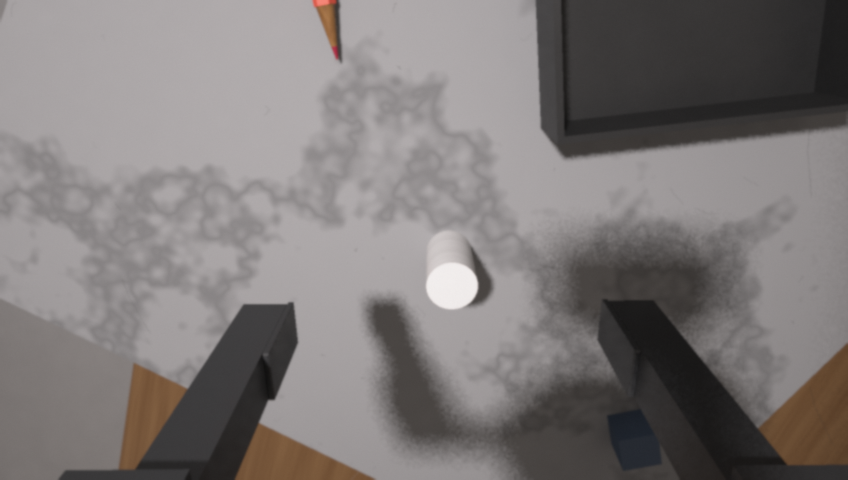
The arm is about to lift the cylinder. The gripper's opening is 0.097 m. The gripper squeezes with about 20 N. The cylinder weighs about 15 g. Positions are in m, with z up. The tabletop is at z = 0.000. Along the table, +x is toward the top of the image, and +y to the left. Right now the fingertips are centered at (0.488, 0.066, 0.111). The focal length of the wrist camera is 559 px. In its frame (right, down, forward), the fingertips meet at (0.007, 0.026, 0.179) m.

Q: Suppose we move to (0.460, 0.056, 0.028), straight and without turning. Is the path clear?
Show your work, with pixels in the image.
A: Path of the gripper's tip: (447, 320) to (461, 287)
Height above the table: 0.111 m to 0.028 m
Nothing is in the way.
Answer: Yes.

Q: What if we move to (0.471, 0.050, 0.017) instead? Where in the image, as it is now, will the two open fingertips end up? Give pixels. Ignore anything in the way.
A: (374, 257) and (573, 255)

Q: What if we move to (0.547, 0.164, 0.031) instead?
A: (93, 104) and (324, 100)

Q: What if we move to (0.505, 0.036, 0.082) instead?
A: (394, 242) and (666, 239)

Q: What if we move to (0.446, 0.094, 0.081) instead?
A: (252, 377) and (495, 375)

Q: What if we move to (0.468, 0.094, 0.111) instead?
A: (218, 375) and (507, 373)

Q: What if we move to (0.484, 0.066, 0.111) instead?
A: (297, 334) and (597, 331)

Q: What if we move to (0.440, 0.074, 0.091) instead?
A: (296, 408) and (549, 405)

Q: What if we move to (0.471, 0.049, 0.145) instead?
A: (336, 439) and (689, 437)
